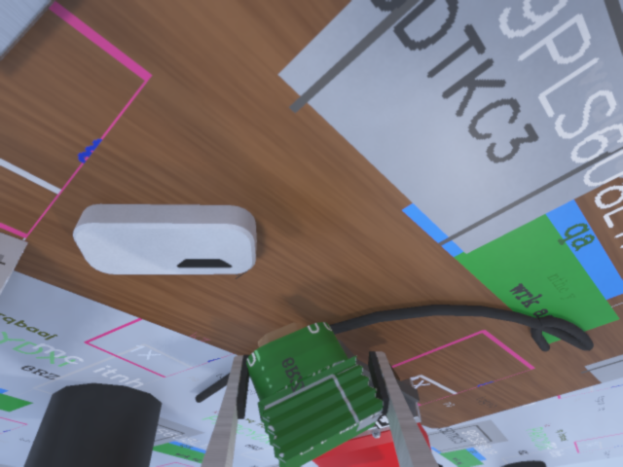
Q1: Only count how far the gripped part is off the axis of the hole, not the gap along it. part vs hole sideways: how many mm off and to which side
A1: 32.7 mm, right
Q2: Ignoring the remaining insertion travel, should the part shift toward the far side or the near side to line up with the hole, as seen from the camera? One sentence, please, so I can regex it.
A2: It should shift toward the near side.
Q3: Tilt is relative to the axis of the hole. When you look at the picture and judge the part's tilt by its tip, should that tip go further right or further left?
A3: The tip should go further right.
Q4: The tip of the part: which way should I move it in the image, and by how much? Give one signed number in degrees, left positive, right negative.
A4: -23.7°
